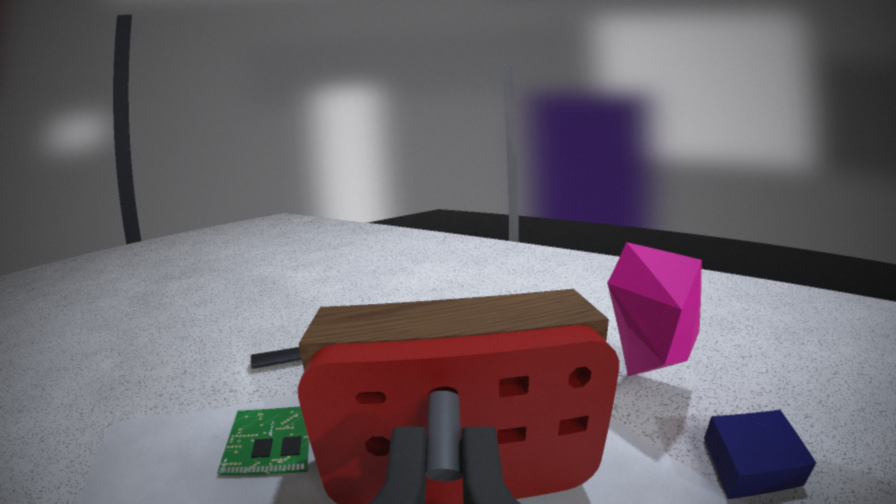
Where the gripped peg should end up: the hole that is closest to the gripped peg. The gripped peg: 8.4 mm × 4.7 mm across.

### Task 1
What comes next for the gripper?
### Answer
Swing the gripped peg's tail end 5° right and 6° to the near side, pivoting on its leading end. Twist it 9° counterclockwise, as seen from its tail end. Move the gripped peg 2.2 mm to the far side. Then guide it straight in.
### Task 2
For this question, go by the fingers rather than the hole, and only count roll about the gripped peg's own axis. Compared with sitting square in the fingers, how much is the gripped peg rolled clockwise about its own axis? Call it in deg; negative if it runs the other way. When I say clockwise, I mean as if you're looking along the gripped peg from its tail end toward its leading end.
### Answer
6
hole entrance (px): (442, 393)
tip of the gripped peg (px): (444, 397)
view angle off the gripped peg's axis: 41°
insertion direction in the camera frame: [-0.06, -0.23, 0.97]
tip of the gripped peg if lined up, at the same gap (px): (444, 403)
